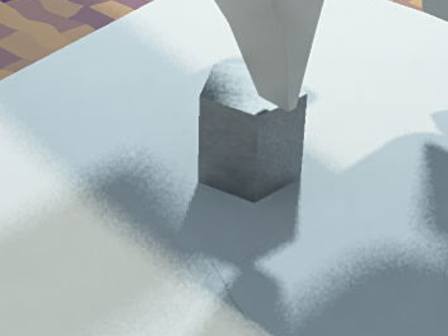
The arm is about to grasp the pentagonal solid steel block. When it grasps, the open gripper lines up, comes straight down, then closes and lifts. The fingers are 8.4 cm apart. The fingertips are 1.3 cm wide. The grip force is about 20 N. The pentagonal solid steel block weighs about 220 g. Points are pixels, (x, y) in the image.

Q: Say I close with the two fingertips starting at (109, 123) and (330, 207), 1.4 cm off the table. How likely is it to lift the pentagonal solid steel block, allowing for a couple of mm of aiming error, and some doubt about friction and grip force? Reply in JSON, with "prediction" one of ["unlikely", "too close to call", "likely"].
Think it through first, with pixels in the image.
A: Way in: clear.
The fingers overlap it by 2.0 cm from their tips.
Width at the pads: 2.4 cm
Once gripped, the pads press on it about 20° from head-on.
Weight: about 220 g
Center of mass: (249, 129), 1.5 cm horizontally from the middle of where it's gripped
The pads can hold that.
Answer: {"prediction": "likely"}
